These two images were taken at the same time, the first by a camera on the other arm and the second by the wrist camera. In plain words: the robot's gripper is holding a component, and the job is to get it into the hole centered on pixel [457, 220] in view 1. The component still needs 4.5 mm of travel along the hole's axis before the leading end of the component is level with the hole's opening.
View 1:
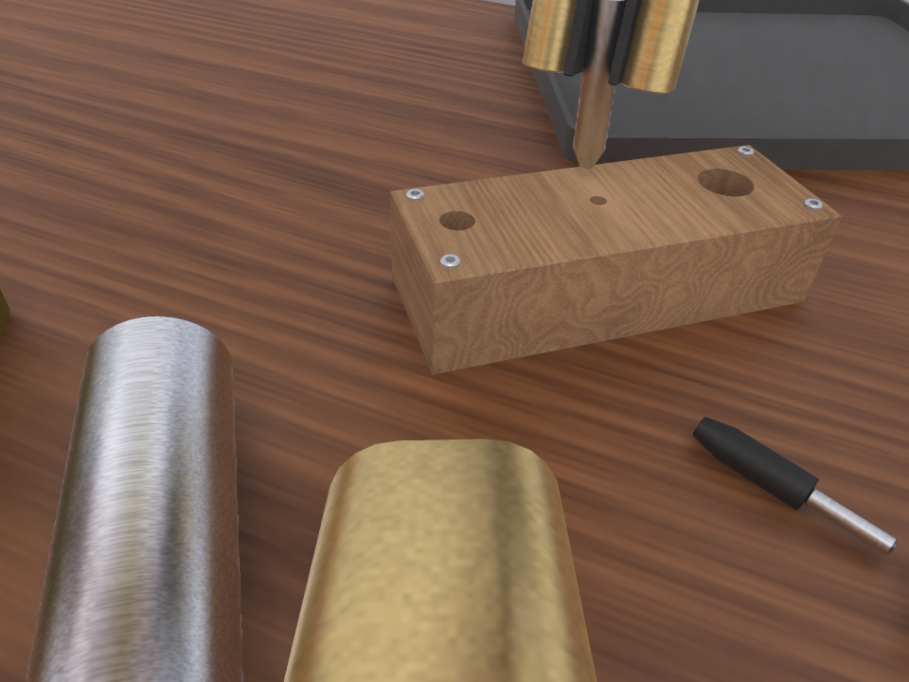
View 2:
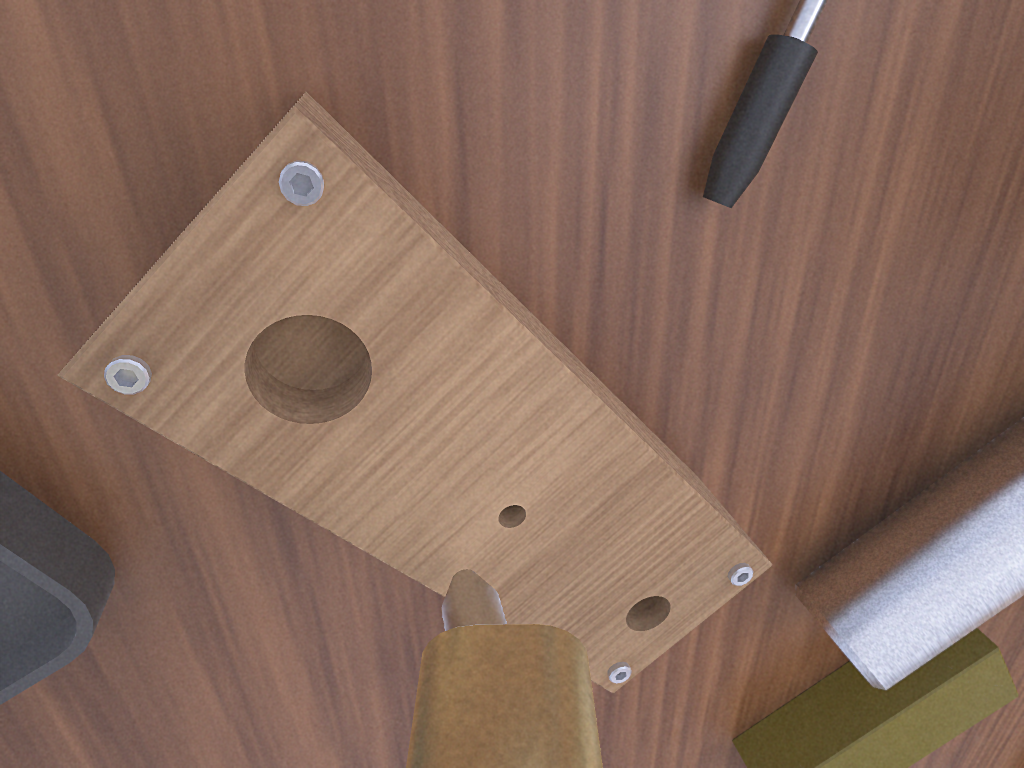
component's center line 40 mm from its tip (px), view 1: x=609, y=11
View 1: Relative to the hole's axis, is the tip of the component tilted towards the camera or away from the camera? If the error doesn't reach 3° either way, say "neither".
neither
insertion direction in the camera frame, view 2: [-0.24, -0.45, 0.86]
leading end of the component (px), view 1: x=586, y=165
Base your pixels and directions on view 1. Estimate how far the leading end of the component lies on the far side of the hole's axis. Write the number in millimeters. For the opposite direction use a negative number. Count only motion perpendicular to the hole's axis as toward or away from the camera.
+27.1
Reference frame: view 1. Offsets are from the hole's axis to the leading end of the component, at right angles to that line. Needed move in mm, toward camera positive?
27.1 mm
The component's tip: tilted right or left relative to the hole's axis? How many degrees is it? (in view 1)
right, 1°
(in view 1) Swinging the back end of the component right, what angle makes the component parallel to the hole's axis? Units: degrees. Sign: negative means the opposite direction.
+1
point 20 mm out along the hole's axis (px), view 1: x=460, y=147
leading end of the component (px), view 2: x=464, y=578
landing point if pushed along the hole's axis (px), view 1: x=583, y=179
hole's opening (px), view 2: x=648, y=613
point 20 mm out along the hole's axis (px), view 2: x=702, y=710
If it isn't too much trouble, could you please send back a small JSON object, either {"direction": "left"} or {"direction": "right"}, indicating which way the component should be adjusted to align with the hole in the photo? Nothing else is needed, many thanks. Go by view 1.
{"direction": "left"}
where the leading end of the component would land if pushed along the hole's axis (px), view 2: x=459, y=558
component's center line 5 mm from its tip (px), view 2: x=470, y=603
